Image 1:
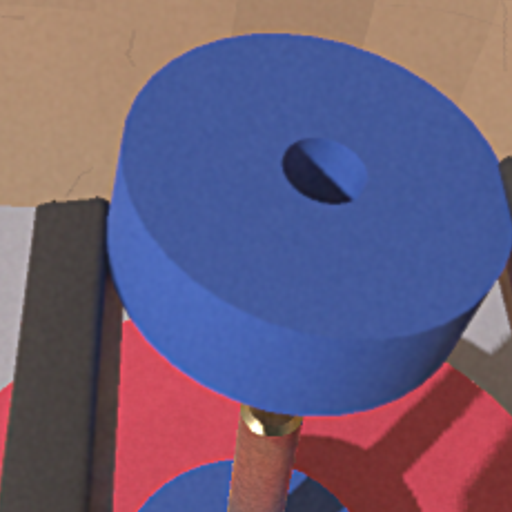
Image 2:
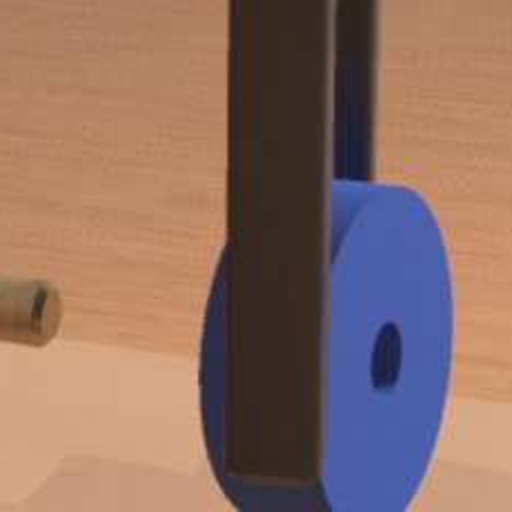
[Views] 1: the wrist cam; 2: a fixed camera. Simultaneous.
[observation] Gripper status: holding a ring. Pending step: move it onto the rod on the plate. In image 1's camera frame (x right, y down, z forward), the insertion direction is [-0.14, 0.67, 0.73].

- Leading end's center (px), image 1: (292, 255)
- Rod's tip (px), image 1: (273, 405)
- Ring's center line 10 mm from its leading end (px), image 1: (314, 197)
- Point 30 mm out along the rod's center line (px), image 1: (298, 252)
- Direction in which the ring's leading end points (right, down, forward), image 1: [-0.26, 0.61, 0.74]
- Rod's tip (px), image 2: (52, 315)
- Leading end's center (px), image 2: (276, 346)
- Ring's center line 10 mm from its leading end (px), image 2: (352, 355)
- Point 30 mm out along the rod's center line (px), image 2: (279, 348)
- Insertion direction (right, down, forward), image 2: [-0.92, -0.08, 0.38]
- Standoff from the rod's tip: 29.4 mm
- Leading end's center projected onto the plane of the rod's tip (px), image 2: (54, 313)
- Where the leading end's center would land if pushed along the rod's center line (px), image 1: (268, 404)

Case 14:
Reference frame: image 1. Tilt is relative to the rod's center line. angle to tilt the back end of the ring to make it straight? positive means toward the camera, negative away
-3°

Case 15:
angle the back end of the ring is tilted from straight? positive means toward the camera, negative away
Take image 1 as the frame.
+3°

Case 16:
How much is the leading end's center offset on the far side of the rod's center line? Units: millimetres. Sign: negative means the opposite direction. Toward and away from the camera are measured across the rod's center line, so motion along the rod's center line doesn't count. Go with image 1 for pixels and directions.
-0.1

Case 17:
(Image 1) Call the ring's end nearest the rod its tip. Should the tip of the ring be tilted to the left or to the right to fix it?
The tip should be tilted to the right.

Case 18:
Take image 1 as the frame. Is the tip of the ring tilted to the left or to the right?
The tip is tilted to the left.

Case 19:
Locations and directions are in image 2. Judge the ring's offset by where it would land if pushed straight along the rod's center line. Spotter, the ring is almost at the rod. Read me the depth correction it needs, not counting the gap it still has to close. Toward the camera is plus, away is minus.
+0.6 mm

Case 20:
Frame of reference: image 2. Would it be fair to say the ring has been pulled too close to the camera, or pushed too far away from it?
pushed

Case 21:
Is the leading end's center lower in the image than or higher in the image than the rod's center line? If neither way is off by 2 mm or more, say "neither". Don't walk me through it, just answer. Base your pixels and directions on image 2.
neither
